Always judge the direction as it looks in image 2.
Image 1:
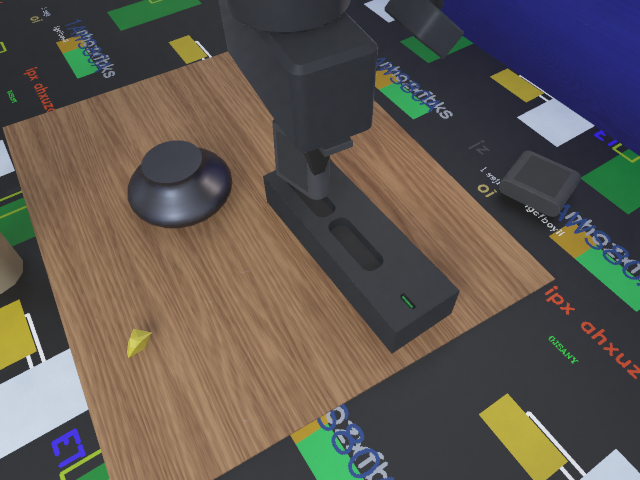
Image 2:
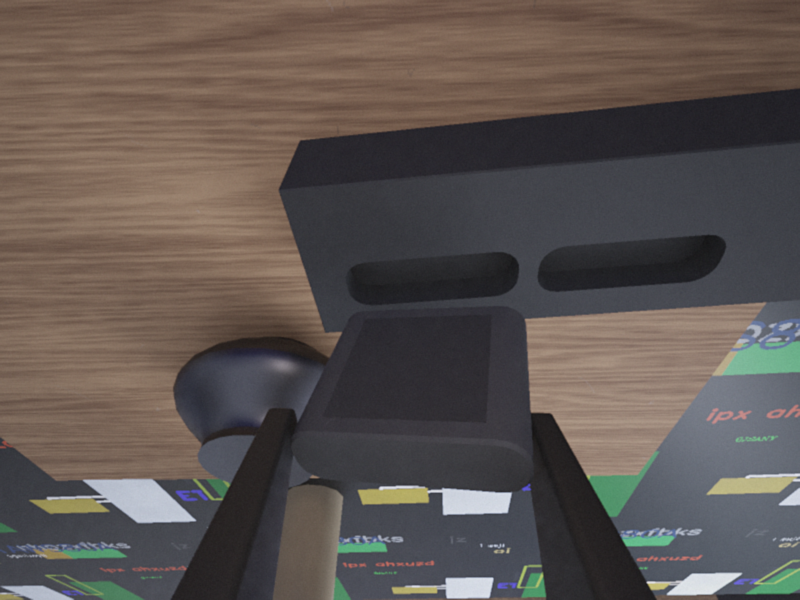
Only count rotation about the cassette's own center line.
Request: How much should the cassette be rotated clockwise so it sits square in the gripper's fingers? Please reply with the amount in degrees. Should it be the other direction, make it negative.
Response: +13
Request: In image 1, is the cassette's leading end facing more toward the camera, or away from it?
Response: Away
